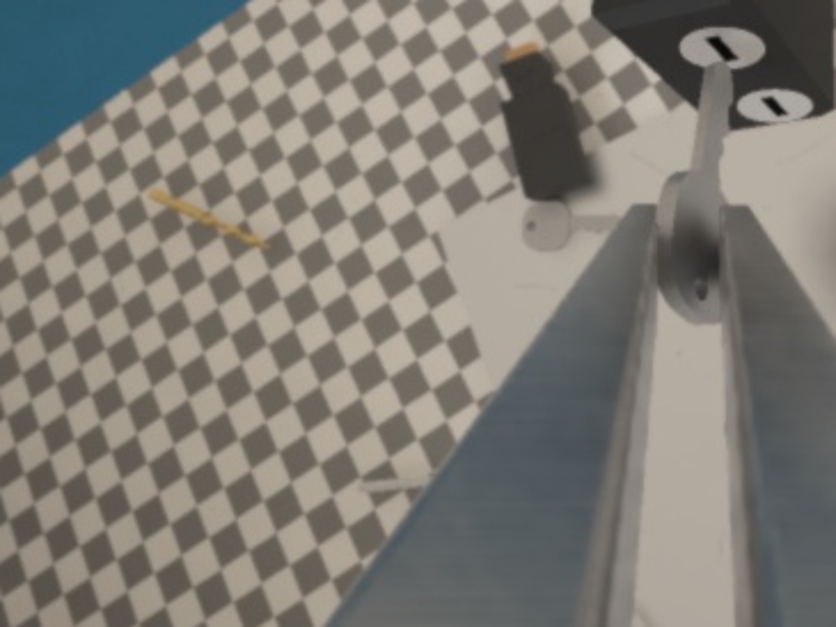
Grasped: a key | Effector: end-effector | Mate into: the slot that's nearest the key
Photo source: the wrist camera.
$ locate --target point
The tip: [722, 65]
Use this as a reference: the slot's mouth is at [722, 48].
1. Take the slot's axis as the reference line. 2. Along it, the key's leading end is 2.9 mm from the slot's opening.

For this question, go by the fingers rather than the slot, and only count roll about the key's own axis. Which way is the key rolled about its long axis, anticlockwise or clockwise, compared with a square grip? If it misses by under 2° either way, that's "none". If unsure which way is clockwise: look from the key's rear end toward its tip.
Anticlockwise
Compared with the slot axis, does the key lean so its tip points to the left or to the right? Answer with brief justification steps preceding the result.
Tip at [722, 65]
30 mm back along its center line: [700, 231]
If it were straight, that would be at [717, 242]
The difference has a component of 17.6 px to the left
At about 6.72 px/mm, that's 17.6 / 6.72 = 2.6 mm
Its rear end leans asin(2.6 / 30) = 5° that way, so its tip points to the right
Final answer: Right
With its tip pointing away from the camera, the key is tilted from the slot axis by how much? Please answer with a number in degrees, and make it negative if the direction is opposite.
+8
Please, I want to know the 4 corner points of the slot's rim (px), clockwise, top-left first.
[703, 38], [718, 34], [739, 59], [725, 62]
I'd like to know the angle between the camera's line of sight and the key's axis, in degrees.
54
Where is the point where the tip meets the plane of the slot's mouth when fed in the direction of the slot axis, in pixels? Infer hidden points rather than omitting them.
[722, 49]
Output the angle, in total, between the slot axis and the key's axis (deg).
9
